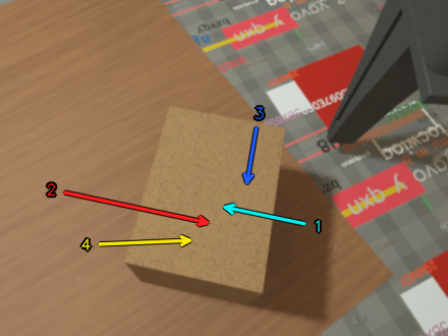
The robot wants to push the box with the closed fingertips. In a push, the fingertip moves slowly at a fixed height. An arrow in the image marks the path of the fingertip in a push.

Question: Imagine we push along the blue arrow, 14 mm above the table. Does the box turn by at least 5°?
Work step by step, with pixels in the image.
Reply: The push goes from [256, 128] to [247, 182].
In the image, it goes mostly down.
The center of mass is at [208, 209]. Projected to the push's height, it's at [207, 218].
The push's line passes right of the center of mass.
Pushing down, right of the center of mass, turns it clockwise.
Answer: Yes
